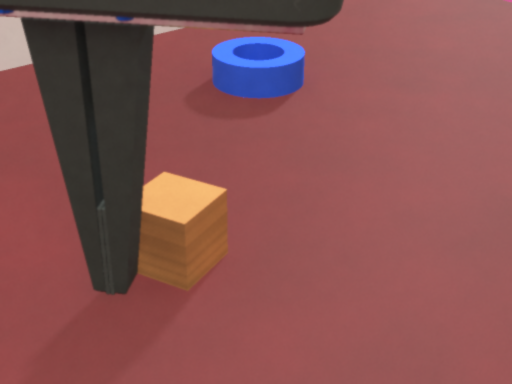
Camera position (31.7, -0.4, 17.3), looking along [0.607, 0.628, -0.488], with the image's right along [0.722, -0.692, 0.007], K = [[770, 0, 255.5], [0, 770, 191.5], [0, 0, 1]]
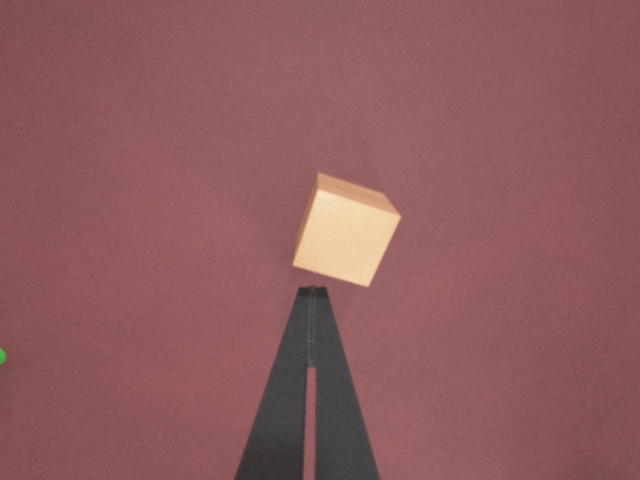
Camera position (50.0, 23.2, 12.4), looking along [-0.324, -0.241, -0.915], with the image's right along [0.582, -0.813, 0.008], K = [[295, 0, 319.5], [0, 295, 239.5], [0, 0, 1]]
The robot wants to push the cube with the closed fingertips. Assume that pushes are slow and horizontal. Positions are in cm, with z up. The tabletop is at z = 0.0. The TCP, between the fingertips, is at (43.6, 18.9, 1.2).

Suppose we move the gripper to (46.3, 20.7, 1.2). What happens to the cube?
It slides, and turns clockwise by about 20° (seen from above).

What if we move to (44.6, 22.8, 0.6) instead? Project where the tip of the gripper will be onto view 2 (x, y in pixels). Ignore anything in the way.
(253, 228)

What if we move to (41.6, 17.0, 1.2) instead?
(322, 343)
